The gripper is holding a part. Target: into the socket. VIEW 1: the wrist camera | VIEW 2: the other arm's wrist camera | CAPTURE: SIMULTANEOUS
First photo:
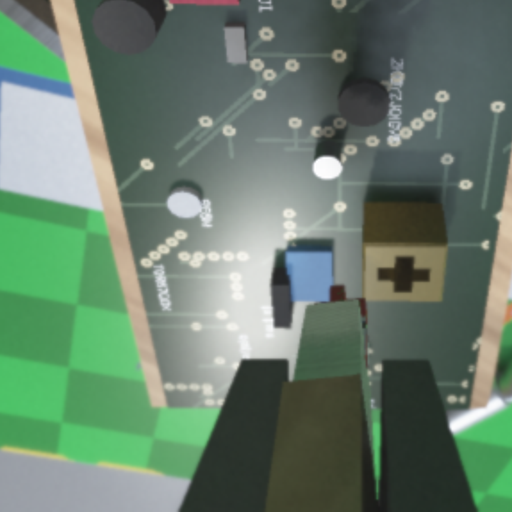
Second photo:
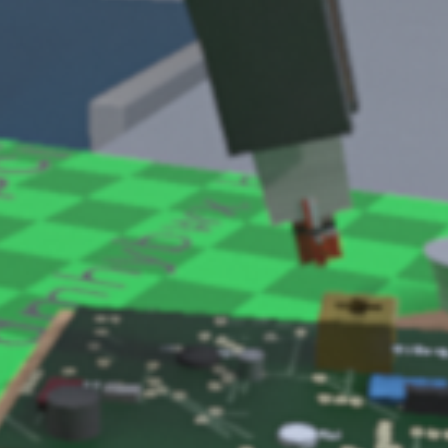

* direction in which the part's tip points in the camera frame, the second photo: [0.23, 0.93, 0.29]
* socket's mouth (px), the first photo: [403, 274]
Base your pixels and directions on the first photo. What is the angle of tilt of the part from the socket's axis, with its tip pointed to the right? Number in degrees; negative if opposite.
-1
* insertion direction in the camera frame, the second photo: [-0.01, 0.94, 0.34]
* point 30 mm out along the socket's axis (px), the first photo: [417, 497]
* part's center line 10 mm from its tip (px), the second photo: [307, 195]
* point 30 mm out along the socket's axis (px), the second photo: [368, 114]
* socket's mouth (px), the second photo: [358, 306]
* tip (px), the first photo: [340, 305]
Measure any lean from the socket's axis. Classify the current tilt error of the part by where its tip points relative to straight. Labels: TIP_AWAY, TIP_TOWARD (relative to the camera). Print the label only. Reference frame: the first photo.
TIP_AWAY
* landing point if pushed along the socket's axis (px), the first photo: [342, 246]
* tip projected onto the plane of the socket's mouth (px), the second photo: [318, 323]
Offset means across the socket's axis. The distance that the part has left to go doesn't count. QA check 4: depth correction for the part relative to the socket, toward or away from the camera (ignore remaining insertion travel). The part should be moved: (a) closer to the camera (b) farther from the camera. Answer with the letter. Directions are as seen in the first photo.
b
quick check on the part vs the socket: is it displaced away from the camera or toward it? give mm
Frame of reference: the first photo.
toward the camera, 6 mm
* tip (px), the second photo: [321, 260]
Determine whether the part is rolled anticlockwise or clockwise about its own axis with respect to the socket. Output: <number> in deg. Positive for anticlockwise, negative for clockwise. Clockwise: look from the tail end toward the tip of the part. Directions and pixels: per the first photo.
7
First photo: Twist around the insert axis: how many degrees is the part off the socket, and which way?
7°, counterclockwise
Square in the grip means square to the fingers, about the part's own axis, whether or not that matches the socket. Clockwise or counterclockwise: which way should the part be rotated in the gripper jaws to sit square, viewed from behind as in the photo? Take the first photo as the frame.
Clockwise
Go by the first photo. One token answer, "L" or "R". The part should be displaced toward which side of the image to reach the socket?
R
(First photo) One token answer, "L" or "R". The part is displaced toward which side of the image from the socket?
L
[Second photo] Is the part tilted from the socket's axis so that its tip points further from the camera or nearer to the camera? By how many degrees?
1° nearer
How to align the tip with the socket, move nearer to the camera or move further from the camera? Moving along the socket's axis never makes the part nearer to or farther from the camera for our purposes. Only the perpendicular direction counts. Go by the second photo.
further
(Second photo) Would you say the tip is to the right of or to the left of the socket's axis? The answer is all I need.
left
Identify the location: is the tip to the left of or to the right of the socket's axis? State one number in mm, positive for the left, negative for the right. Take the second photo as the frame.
6
